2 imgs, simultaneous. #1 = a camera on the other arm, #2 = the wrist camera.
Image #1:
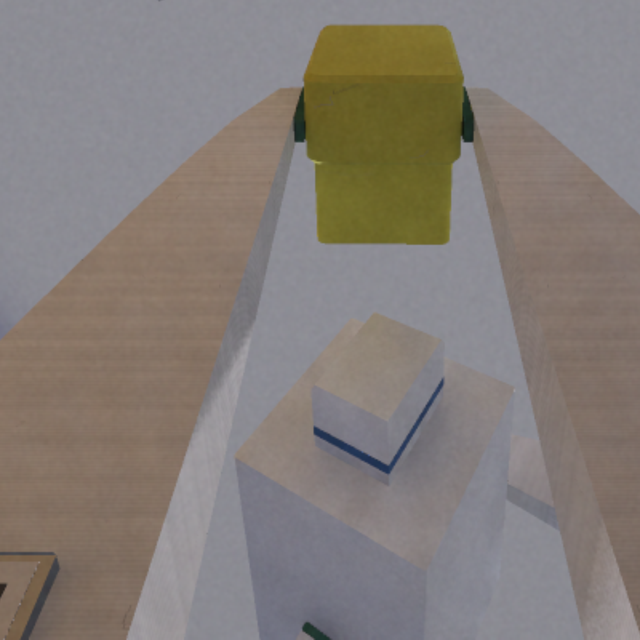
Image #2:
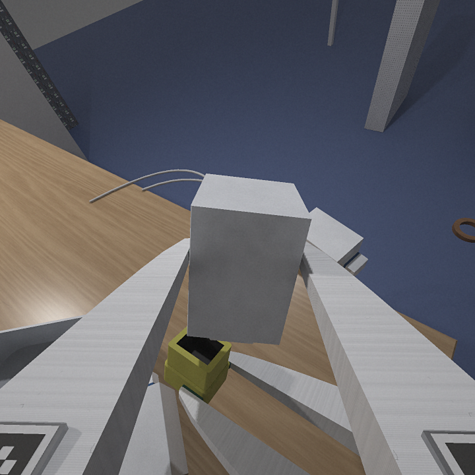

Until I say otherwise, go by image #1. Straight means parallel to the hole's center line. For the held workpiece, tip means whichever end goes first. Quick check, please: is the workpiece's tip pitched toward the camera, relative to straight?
Yes

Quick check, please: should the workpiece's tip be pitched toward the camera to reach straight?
No

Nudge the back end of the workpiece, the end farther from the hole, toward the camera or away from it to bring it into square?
Toward the camera

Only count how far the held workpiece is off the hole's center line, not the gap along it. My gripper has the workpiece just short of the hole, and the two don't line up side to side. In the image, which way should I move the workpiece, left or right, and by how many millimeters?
Right, 0.9 mm

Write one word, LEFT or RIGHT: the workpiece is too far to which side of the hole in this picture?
LEFT

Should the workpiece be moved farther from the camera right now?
Yes

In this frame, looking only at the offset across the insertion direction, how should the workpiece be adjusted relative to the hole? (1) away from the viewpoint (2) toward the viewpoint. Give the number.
1

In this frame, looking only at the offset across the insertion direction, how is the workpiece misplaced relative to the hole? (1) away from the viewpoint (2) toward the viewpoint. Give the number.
2
